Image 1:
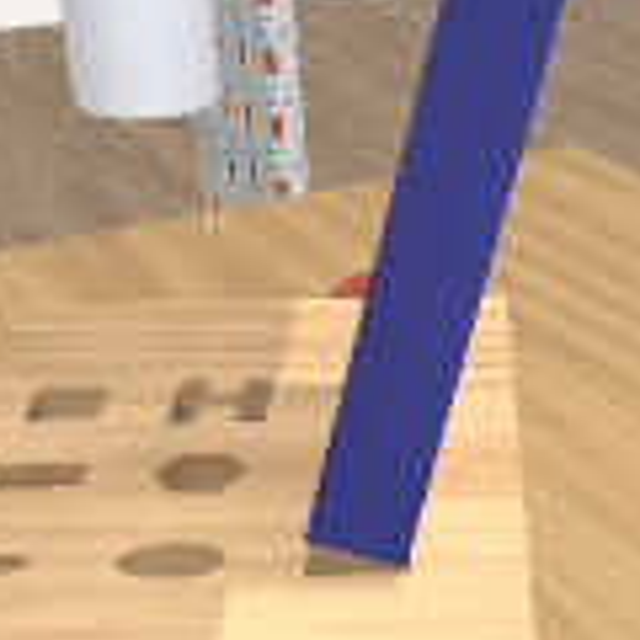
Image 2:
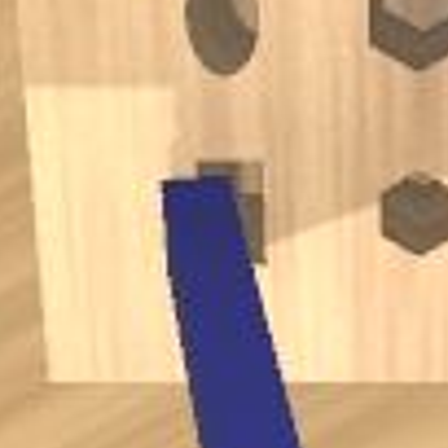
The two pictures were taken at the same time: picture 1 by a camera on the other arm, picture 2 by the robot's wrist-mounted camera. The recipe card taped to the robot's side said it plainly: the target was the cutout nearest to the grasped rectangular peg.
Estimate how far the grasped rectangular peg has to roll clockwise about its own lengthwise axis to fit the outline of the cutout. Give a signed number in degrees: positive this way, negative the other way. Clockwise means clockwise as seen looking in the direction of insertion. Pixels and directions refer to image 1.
0
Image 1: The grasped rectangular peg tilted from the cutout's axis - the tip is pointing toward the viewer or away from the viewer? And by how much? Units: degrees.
Toward, 12°
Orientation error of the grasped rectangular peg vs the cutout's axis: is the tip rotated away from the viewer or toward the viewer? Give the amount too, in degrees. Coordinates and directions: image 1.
Toward, 12°
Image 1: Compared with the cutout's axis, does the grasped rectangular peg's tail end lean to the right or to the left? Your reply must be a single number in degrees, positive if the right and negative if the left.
18
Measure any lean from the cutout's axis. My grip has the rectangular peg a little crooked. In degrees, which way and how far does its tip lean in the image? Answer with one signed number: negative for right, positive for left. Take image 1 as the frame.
18°
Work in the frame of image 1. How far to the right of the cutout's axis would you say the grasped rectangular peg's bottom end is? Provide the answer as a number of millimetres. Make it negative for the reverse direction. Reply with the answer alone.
-0.1
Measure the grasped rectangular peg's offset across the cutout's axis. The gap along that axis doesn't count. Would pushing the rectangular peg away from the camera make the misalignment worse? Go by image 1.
No
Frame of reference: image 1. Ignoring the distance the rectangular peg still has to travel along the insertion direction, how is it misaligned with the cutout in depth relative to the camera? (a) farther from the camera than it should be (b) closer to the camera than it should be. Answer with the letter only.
b
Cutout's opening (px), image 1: (358, 556)
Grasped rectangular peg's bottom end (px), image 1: (356, 545)
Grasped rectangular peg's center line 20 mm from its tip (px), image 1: (407, 352)
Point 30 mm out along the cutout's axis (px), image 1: (339, 278)
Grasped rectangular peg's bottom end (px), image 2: (197, 222)
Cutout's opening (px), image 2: (231, 214)
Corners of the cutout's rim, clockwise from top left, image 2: (194, 160), (263, 160), (267, 266), (199, 266)
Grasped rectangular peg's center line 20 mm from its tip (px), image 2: (222, 335)
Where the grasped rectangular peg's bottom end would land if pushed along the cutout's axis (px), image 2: (201, 215)
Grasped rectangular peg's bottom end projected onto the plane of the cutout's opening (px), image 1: (358, 571)
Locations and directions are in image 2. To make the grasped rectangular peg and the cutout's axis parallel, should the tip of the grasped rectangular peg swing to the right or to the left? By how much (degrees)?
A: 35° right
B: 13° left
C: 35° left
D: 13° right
D
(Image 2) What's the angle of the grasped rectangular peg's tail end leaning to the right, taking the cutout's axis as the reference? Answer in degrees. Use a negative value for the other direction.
13
